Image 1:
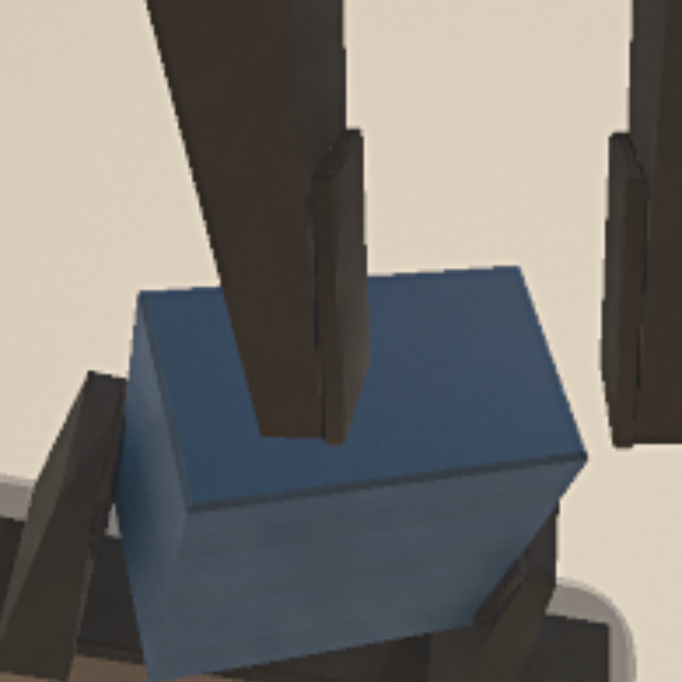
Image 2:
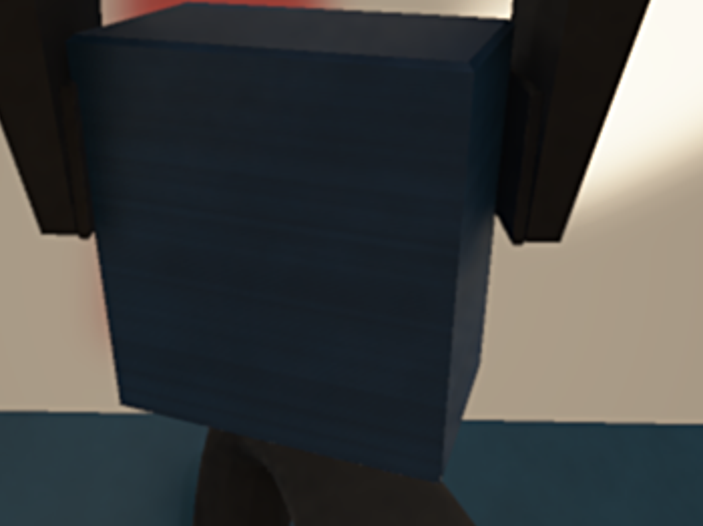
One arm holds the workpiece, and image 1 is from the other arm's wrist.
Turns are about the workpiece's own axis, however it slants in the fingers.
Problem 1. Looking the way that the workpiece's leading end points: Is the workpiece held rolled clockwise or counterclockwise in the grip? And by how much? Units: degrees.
clockwise, 20.1°
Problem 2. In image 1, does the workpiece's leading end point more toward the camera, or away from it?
toward
